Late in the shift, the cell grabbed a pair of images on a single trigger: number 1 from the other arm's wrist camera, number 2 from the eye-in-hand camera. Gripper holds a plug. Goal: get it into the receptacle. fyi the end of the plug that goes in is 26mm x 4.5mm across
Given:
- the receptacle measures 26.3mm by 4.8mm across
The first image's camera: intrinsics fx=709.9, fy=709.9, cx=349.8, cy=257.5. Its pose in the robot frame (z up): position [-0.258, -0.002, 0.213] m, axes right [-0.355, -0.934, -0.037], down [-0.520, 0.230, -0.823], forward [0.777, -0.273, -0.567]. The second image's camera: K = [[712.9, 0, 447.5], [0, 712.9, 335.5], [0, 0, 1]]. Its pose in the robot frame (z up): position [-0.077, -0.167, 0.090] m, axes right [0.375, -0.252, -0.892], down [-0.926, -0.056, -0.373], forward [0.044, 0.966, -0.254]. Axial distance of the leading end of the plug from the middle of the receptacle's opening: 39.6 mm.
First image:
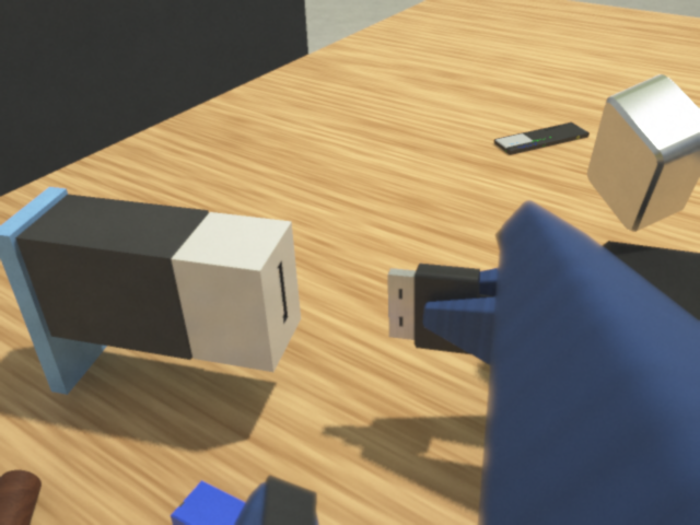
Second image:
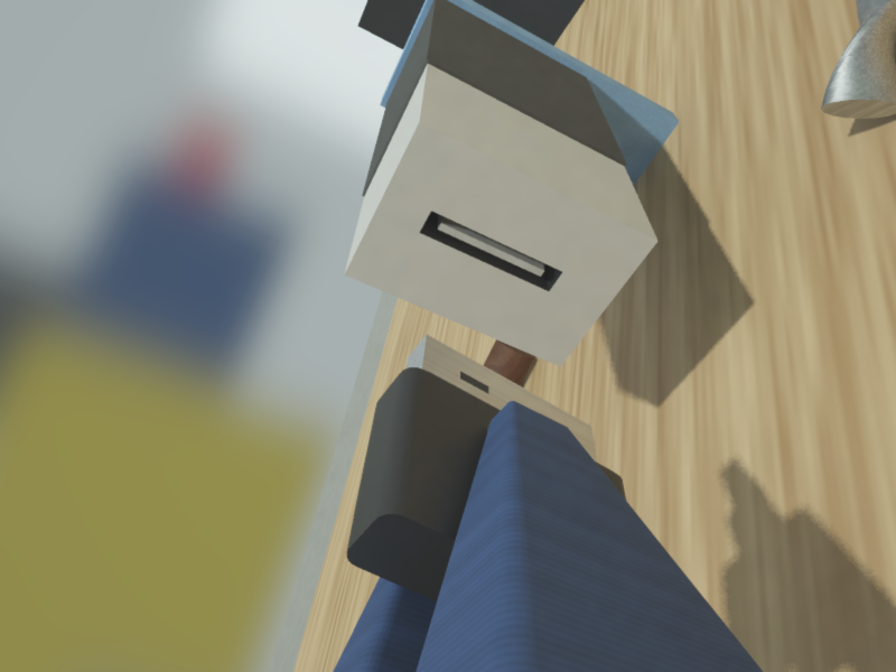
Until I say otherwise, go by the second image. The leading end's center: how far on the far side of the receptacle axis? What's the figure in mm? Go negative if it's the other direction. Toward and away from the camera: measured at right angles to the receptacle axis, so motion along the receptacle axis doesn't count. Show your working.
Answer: The second image: leading end at x=502, y=391, receptacle at x=492, y=252
The first image: leading end at x=389, y=303, receptacle at x=282, y=293
Let g be the gap along the axis, d the offset away from the second image's camera, and s the offset to the right in the second image
s ≈ 0.1 mm
In the second image it looks 18.0 mm out along the axis: 0.5 g + 0.87 d = 18.0
In the first image it looks 37.7 mm out along the axis: 0.95 g - 0.1 d + 0.31 s = 37.7
Solving: g = 39.4 mm, d = -2.0 mm
So: -2.0

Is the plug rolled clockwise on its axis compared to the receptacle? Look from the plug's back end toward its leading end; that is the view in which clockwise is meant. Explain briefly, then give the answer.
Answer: Across its leading end, its midline runs from x=417, y=344 to x=580, y=434
Matched to the receptacle, that would run from x=411, y=352 to x=586, y=428
So it's rolled about 6° clockwise
So: yes

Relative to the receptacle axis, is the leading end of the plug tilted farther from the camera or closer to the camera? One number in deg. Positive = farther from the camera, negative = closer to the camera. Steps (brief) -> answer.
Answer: Leading end at x=502, y=391
10 mm back along its center line: x=503, y=445
If it were straight, that would be at x=505, y=446
The difference has a component of 1.2 px closer to the camera
At about 6.03 px/mm, that's 1.2 / 6.03 = 0.2 mm
Its back end leans asin(0.2 / 10) = 1° that way, so its leading end points farther from the camera
So: 1

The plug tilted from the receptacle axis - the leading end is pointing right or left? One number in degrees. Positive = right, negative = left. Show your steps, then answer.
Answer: Leading end at x=502, y=391
10 mm back along its center line: x=503, y=445
If it were straight, that would be at x=505, y=446
The difference has a component of 2.7 px left
At about 8.47 px/mm, that's 2.7 / 8.47 = 0.3 mm
Its back end leans asin(0.3 / 10) = 2° that way, so its leading end points right
So: 2
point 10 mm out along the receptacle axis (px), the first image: x=308, y=296
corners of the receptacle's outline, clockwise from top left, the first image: x=281, y=260, x=288, y=317, x=283, y=324, x=277, y=267
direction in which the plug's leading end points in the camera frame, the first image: [-0.96, -0.09, 0.26]
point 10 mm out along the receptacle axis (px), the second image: x=494, y=282
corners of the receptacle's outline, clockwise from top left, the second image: x=431, y=210, x=563, y=271, x=549, y=291, x=419, y=232
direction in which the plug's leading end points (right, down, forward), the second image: [0.05, -0.58, 0.82]
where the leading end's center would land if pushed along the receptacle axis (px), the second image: x=492, y=243
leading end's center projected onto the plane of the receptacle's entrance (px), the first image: x=284, y=288

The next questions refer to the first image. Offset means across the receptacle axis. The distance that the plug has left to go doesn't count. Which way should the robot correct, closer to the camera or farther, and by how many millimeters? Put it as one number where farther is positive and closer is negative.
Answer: -0.7 mm

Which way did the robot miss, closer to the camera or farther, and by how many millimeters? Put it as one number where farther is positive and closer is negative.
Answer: +0.7 mm
